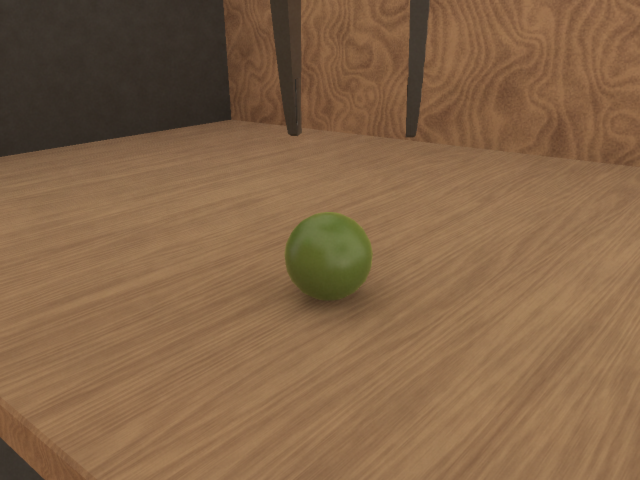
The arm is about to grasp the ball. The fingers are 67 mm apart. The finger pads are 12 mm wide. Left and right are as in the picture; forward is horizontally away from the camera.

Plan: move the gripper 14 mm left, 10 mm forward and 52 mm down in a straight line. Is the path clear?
Yes
